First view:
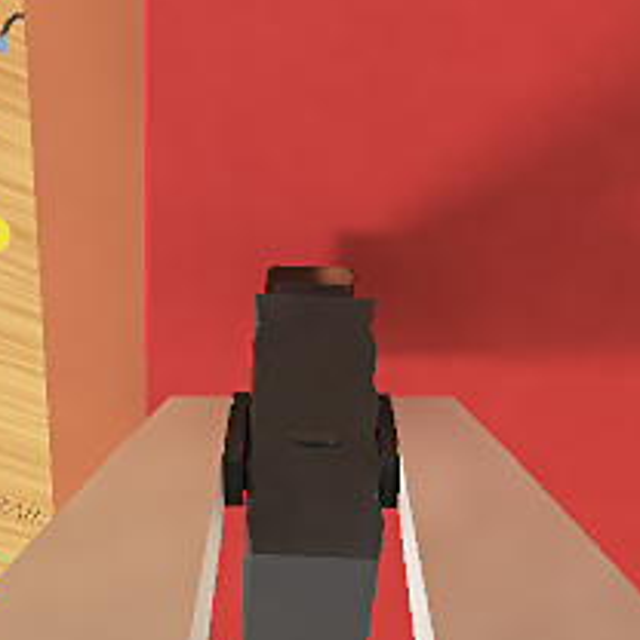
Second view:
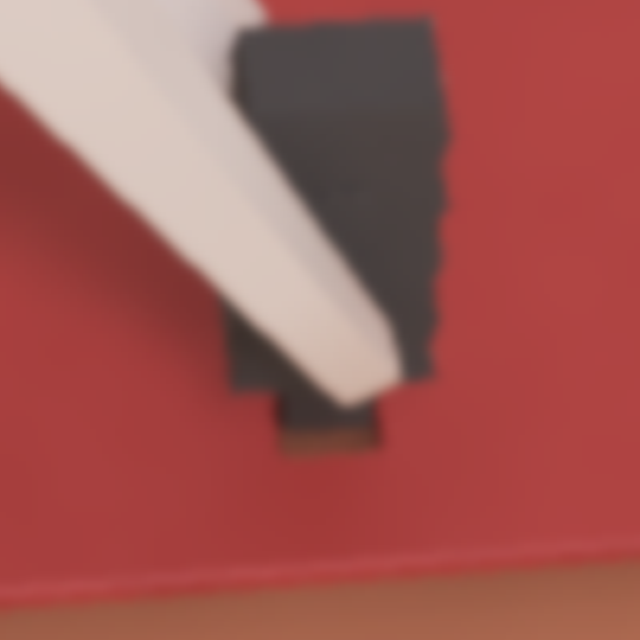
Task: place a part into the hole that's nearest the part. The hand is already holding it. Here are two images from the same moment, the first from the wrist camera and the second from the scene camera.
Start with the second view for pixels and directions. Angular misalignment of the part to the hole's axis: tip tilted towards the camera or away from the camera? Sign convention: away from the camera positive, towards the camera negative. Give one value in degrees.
1
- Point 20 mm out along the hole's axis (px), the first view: (310, 431)
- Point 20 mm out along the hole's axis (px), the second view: (334, 255)
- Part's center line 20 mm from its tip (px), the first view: (309, 443)
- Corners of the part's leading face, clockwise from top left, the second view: (277, 371), (362, 365), (371, 427), (285, 433)

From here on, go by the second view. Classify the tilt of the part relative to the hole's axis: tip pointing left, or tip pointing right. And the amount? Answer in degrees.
0°

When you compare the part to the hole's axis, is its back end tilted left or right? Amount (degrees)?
0°
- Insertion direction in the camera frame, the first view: [0.01, -0.67, 0.74]
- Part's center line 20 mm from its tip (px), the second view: (332, 240)
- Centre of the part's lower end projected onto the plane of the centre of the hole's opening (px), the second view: (323, 415)
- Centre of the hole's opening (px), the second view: (327, 415)
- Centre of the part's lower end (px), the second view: (324, 399)
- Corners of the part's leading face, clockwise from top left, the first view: (276, 282), (347, 285), (342, 336), (273, 332)
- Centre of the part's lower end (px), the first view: (309, 309)
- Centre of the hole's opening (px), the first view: (308, 299)
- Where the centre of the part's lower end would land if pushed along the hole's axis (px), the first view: (309, 297)

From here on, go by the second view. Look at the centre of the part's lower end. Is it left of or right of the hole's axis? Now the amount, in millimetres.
0 mm
